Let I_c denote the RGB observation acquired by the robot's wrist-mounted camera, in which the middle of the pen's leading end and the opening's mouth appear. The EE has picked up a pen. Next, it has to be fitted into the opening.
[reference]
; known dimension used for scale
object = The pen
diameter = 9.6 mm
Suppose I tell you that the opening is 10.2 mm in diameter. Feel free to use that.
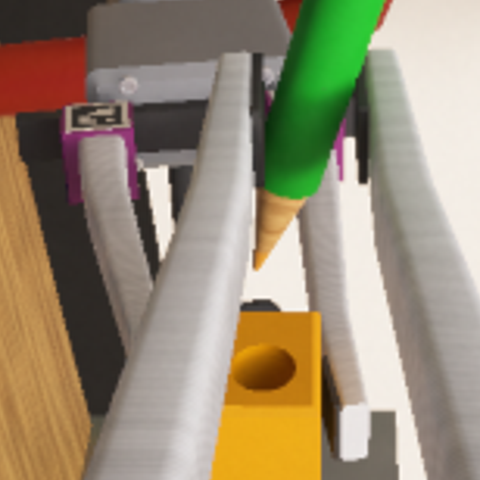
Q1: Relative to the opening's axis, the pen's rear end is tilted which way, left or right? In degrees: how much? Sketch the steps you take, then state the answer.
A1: Leading end at (255, 269)
30 mm back along its center line: (306, 112)
If it were straight, that would be at (248, 96)
The difference has a component of 57.3 px right
At about 7.65 px/mm, that's 57.3 / 7.65 = 7.5 mm
Its rear end leans asin(7.5 / 30) = 14° that way, so its leading end points left
=> Right, 14 degrees
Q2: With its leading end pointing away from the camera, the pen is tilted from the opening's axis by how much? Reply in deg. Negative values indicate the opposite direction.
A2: 5
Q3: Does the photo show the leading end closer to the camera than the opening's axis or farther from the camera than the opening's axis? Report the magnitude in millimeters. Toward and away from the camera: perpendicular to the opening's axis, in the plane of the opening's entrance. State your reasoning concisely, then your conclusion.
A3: Leading end at (255, 269), opening at (263, 367)
Gap along the axis ≈ 19.4 mm
Pushed straight in, it lands at (259, 362)
Its miss has a component of 5.7 px farther from the camera
Scale that way ≈ 4.56 px/mm
Offset = 5.7 / 4.56 = 1.3 mm
=> Farther, 1.3 mm
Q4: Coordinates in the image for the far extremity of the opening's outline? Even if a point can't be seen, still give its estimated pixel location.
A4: (262, 344)
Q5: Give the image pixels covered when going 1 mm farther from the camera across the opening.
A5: 4.6
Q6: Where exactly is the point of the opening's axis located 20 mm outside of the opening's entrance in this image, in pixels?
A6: (259, 271)
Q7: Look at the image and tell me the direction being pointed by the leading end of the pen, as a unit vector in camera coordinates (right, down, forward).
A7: [-0.24, 0.75, 0.62]
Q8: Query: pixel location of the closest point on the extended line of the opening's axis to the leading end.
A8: (259, 274)
